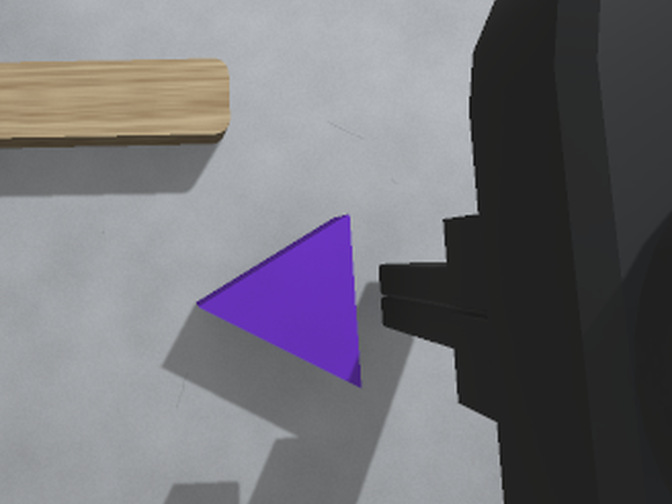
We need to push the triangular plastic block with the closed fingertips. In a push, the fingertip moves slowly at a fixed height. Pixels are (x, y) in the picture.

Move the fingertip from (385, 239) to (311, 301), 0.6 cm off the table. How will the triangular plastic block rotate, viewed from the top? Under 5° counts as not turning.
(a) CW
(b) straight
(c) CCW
b
